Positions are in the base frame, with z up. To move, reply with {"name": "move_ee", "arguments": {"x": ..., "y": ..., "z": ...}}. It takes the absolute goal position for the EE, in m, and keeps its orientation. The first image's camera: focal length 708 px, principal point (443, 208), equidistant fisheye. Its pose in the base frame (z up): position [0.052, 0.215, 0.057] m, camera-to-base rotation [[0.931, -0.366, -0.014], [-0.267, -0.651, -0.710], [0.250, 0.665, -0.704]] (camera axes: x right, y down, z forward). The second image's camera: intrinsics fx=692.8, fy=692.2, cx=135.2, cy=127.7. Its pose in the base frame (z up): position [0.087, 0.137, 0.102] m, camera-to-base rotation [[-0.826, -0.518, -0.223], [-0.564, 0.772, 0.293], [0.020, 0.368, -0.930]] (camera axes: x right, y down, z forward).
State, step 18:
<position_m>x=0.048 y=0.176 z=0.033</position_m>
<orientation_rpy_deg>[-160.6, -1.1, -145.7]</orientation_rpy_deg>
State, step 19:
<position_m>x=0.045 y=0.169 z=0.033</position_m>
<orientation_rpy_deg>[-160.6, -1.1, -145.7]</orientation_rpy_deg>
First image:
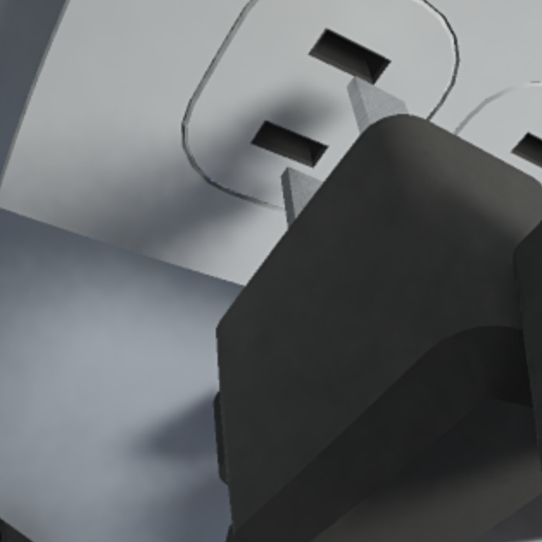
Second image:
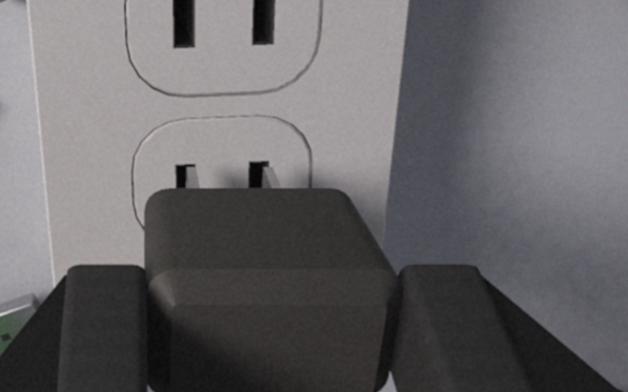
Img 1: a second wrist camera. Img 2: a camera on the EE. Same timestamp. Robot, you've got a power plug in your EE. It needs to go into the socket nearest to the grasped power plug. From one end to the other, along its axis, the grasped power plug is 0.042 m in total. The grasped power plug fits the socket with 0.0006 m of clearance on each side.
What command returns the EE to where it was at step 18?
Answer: {"name": "move_ee", "arguments": {"x": 0.048, "y": 0.176, "z": 0.033}}
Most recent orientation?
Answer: [-160.6, -1.1, -145.7]
